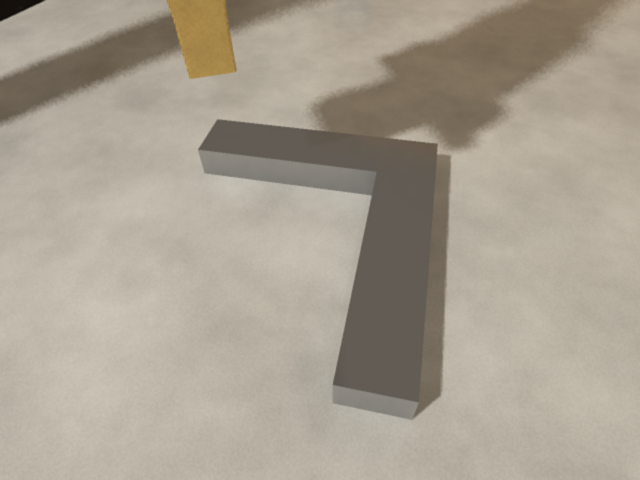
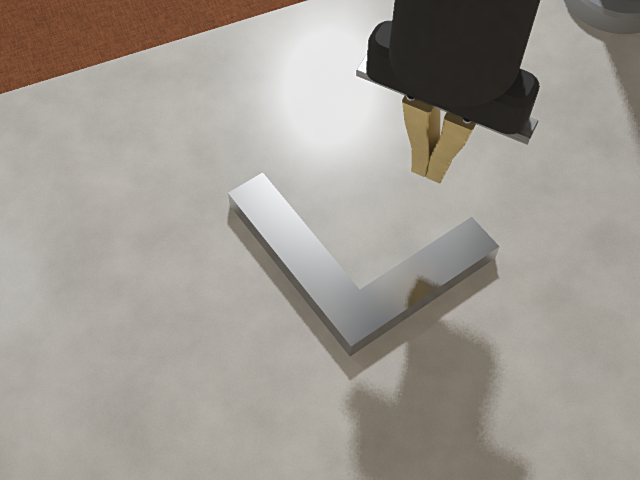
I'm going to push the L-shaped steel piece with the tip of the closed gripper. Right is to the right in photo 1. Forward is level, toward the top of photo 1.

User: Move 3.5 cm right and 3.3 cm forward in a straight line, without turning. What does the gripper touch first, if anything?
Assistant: Nothing
